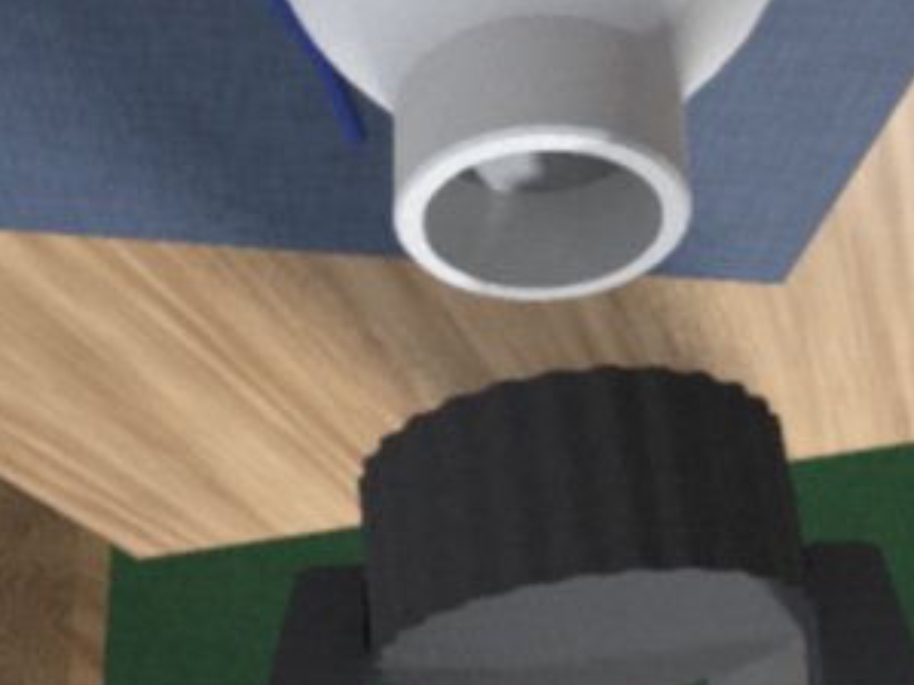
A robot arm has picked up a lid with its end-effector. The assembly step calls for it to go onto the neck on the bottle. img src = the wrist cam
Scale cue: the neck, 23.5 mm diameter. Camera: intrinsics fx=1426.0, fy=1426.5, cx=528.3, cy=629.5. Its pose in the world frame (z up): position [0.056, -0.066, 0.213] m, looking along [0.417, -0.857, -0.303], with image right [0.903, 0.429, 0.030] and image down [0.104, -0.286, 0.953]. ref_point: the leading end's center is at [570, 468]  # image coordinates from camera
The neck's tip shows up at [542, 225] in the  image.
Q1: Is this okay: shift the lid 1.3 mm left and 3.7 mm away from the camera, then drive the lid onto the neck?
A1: No. Swing the lid's tail end 5 degrees left, pivoting on its leading end. Then make that move, and push it straight on.
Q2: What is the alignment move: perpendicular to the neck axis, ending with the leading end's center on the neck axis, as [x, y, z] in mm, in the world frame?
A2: [0.5, -3.9, 0.0]
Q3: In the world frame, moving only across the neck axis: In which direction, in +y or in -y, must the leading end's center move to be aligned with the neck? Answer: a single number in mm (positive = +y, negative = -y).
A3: -3.9
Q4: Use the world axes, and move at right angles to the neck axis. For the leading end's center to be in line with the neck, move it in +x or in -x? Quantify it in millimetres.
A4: +x, 0.5 mm
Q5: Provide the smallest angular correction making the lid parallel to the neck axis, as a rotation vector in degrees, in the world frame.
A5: [2, -5, 0]
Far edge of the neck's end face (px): [546, 299]
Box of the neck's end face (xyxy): [400, 135, 683, 299]
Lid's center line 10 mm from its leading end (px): [588, 598]
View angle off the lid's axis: 66 degrees
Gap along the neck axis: 22.7 mm
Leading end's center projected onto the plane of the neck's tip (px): [558, 196]
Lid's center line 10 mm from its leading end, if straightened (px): [575, 599]
